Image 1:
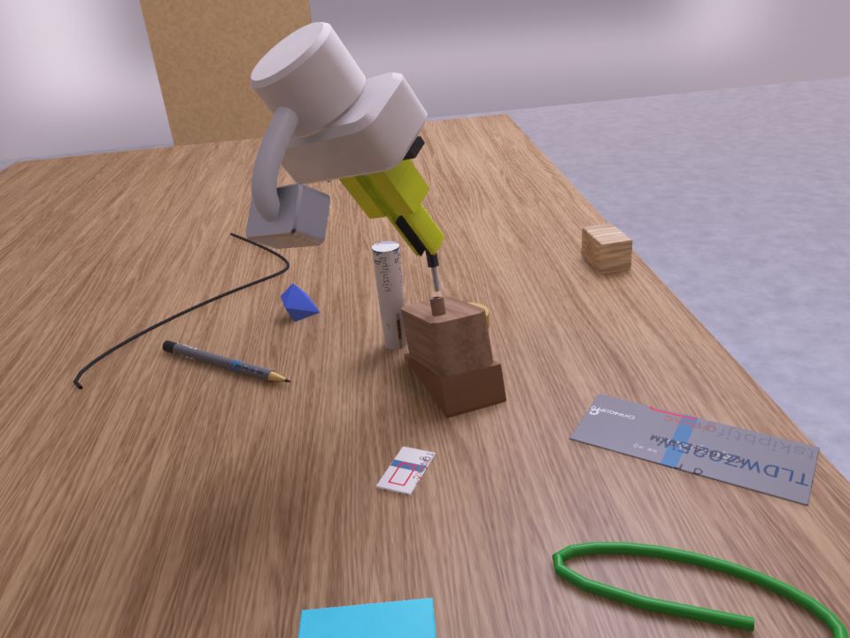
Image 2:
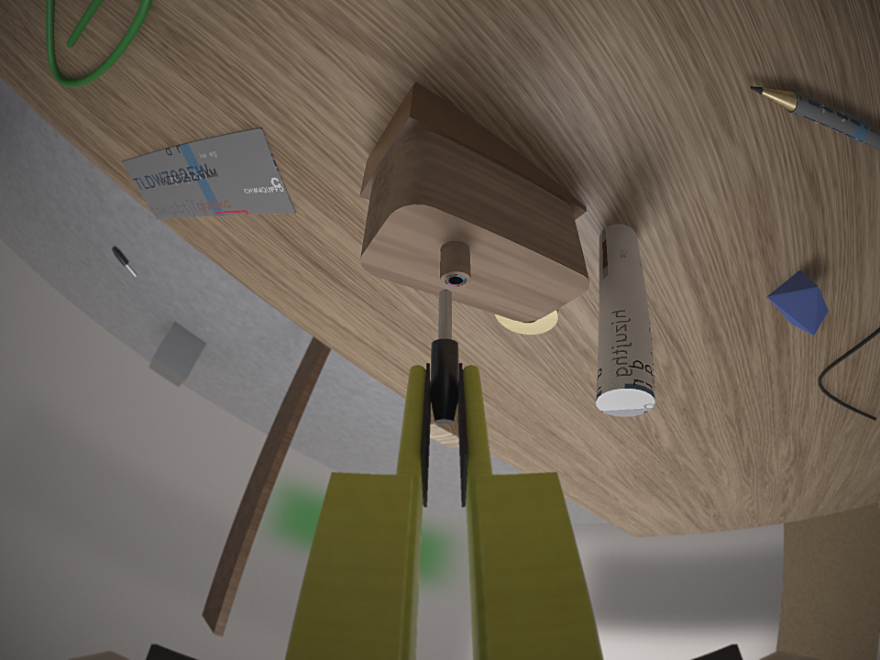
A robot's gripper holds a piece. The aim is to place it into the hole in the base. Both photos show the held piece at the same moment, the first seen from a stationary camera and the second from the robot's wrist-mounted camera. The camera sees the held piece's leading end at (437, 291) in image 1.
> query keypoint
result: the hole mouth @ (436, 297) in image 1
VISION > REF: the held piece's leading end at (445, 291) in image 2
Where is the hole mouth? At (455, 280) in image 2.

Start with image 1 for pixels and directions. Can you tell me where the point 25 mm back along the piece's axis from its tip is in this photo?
(431, 256)
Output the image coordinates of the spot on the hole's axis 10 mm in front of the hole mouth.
(434, 283)
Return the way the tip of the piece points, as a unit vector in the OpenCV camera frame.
[0.16, 0.96, 0.22]
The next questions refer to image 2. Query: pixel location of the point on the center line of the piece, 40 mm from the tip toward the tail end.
(444, 418)
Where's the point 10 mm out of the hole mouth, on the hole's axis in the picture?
(456, 307)
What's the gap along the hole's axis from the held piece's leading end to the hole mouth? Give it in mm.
5.1 mm
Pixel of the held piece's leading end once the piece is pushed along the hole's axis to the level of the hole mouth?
(445, 278)
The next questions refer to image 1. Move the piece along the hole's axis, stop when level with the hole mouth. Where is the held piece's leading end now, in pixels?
(438, 298)
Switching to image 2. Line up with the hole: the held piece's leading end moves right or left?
Right
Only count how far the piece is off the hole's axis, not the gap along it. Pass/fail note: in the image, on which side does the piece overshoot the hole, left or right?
Left
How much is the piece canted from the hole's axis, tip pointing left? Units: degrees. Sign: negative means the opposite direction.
0
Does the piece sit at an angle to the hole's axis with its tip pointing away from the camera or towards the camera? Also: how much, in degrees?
0°
